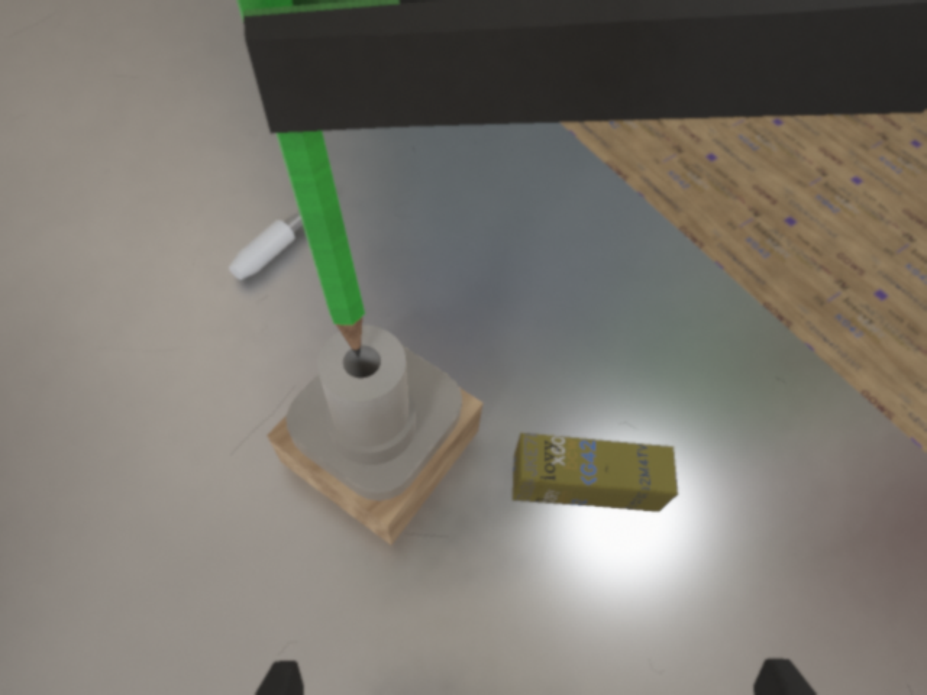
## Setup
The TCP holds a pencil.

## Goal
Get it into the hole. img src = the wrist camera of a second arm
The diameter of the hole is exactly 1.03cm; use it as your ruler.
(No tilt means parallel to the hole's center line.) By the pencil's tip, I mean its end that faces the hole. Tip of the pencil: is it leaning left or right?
Right.
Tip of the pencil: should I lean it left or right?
Left.
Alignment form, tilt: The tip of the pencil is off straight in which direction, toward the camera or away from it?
The tip is off straight by 11° toward the camera.
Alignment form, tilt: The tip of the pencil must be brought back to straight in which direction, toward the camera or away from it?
The tip must be brought back 11° away from the camera.
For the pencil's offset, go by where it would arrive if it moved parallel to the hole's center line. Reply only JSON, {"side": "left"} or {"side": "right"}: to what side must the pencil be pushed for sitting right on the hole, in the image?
{"side": "right"}
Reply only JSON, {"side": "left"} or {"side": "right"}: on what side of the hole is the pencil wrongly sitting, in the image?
{"side": "left"}
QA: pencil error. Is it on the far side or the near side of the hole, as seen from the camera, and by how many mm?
Far side, 1.0 mm
